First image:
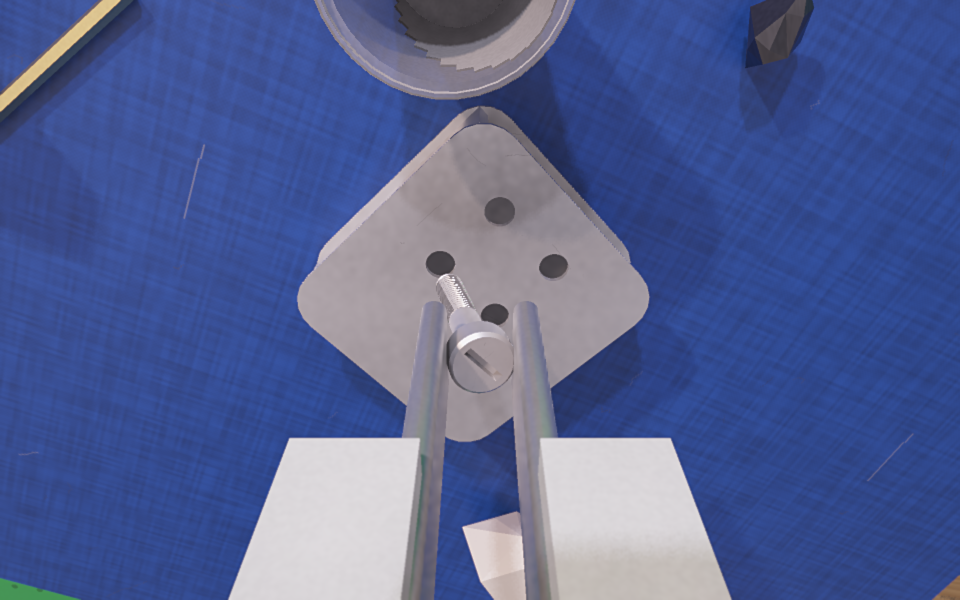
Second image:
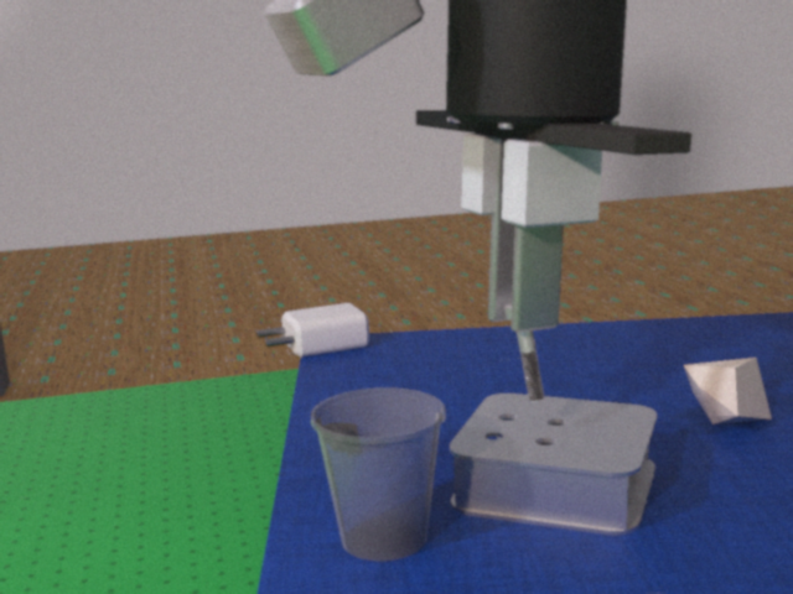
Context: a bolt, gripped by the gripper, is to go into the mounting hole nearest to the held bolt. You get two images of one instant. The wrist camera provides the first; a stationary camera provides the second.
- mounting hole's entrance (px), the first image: [440, 264]
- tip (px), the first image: [448, 286]
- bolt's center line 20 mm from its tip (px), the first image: [465, 324]
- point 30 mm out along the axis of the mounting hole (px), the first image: [432, 325]
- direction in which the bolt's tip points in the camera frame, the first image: [-0.20, -0.38, 0.90]
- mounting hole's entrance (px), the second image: [545, 441]
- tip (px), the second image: [536, 399]
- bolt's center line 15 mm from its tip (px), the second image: [529, 359]
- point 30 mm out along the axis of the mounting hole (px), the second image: [545, 363]
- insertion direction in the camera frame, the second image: [0.04, 0.97, 0.26]
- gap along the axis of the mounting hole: 15.7 mm
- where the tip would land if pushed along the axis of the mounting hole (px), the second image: [537, 440]
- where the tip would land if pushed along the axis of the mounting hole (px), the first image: [451, 257]
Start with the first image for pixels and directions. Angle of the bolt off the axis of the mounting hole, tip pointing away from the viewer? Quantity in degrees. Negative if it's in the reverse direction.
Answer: +5
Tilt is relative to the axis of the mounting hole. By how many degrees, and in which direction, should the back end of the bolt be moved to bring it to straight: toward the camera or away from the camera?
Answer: 5°, away from the camera
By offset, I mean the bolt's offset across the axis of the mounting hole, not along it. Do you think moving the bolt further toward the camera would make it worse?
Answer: Yes
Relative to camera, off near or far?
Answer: Near
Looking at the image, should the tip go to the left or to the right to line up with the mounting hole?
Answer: left
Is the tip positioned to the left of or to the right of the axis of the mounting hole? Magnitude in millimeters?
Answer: 2.4 mm right
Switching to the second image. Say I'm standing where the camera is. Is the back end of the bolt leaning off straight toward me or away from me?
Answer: Away
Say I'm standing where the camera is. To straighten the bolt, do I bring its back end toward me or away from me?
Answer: Toward
